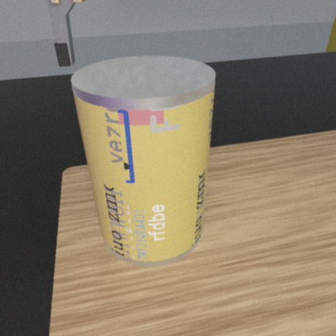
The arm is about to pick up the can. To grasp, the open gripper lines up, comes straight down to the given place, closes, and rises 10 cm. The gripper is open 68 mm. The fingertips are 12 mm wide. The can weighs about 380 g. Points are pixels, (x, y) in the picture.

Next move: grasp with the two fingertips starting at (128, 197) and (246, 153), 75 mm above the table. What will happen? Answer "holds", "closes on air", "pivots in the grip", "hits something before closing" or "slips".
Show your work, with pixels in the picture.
Way in: clear.
Between the pads: nothing. They close 4 mm to the side of it.
Answer: closes on air
